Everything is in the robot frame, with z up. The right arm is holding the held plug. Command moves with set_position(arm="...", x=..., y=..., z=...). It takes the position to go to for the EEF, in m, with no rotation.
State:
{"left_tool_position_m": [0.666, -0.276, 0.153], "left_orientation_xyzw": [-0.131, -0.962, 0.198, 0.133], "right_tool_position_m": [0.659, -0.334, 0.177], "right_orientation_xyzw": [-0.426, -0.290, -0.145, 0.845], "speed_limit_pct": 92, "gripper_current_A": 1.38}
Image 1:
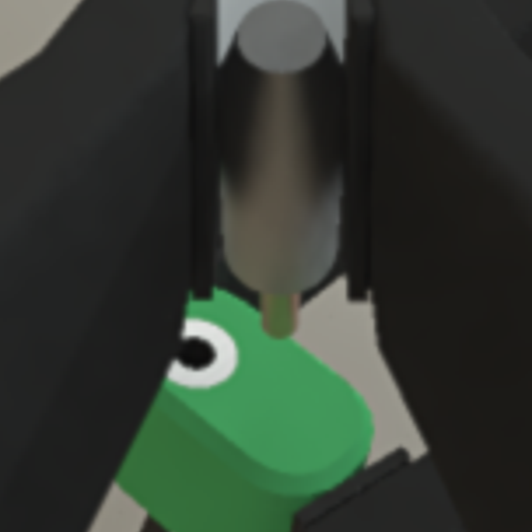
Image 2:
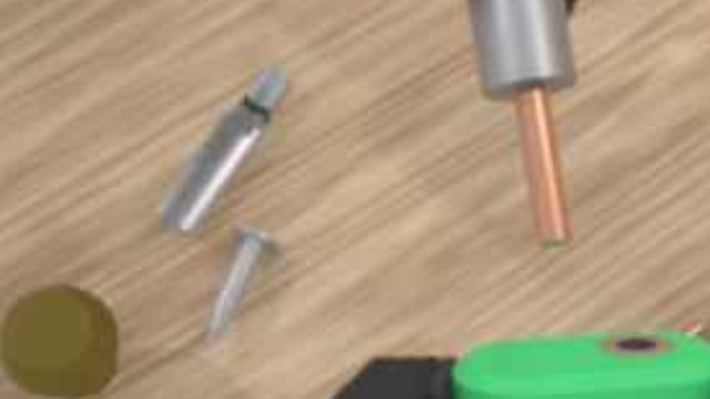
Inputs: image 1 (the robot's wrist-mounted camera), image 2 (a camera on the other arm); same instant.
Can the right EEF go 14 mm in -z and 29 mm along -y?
set_position(arm="right", x=0.659, y=-0.363, z=0.163)
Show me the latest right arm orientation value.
[-0.426, -0.290, -0.145, 0.845]
